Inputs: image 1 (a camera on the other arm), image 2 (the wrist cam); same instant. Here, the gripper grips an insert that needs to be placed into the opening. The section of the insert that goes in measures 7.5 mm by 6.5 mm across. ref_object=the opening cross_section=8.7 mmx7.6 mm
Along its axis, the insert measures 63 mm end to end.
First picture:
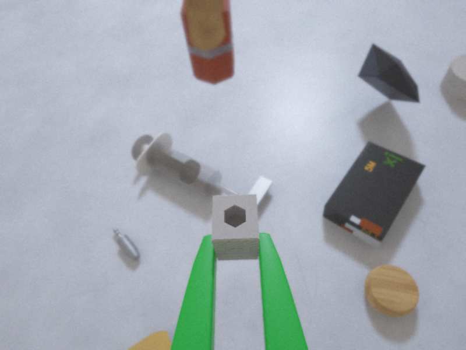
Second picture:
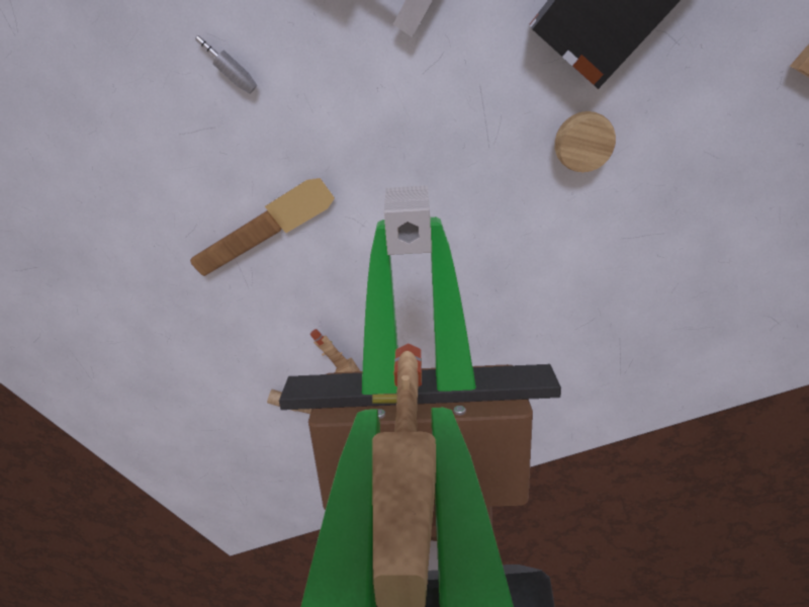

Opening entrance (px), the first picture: (234, 216)
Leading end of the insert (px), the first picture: (215, 72)
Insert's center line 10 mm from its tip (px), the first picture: (206, 9)
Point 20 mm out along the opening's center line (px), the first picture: (231, 187)
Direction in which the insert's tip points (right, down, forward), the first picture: [0.08, 0.58, 0.81]
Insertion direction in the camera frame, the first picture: [0.05, 0.53, 0.84]
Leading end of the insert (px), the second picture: (408, 353)
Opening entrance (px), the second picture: (408, 232)
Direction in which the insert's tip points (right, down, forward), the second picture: [0.03, -0.50, 0.87]
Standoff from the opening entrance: 64.1 mm
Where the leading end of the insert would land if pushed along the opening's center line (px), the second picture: (408, 242)
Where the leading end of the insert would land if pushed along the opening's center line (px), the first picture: (234, 225)
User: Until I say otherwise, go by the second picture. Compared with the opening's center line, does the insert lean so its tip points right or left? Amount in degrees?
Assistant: 1° right
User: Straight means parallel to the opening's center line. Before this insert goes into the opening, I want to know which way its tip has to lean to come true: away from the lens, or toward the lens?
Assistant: Toward the lens
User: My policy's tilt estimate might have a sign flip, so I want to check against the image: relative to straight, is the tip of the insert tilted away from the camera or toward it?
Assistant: The tip is tilted away from the camera.
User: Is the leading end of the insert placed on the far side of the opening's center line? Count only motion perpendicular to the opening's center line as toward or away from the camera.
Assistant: Yes
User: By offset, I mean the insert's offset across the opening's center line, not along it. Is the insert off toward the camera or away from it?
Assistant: away
